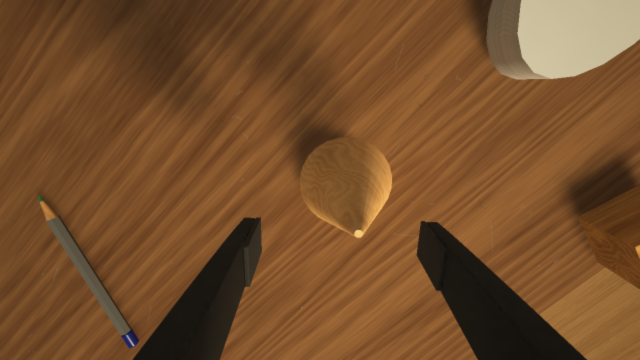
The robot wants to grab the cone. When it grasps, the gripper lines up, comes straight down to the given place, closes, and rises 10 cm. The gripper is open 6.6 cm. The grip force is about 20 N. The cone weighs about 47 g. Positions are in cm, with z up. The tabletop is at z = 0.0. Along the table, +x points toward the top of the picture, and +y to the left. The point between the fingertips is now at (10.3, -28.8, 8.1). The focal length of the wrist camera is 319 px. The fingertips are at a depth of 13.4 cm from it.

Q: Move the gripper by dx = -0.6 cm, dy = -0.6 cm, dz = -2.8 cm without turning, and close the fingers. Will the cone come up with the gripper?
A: Yes

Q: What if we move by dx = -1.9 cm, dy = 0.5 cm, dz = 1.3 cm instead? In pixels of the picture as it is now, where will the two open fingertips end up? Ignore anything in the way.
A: (245, 292) and (410, 295)

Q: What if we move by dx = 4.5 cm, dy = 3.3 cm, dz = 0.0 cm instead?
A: (168, 125) and (342, 130)

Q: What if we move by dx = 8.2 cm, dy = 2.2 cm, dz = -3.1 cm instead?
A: (212, 31) and (363, 35)

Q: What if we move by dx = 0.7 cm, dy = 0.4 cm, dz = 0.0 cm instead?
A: (250, 219) and (409, 223)
